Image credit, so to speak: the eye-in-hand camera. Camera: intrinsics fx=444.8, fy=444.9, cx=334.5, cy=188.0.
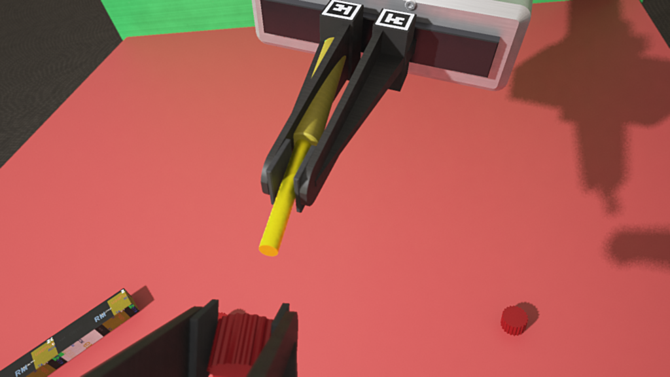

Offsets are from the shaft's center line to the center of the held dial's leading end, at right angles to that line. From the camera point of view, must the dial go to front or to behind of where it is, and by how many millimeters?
To behind, 1.5 mm
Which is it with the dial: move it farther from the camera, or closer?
Move it farther from the camera, 1.5 mm.
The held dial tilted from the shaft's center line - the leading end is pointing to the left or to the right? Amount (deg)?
Left, 7.4°
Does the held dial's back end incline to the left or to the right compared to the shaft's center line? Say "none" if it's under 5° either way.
Right
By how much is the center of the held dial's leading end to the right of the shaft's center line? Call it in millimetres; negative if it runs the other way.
1.9
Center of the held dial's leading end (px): (250, 326)
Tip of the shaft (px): (268, 250)
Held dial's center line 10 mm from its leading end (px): (243, 362)
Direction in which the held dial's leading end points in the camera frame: [0.06, -0.77, 0.63]
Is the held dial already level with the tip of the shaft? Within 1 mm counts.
No
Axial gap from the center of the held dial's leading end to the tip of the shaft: 25.7 mm
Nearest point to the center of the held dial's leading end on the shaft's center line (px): (243, 326)
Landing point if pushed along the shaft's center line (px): (274, 250)
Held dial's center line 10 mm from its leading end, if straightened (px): (239, 361)
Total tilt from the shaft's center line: 7.4°
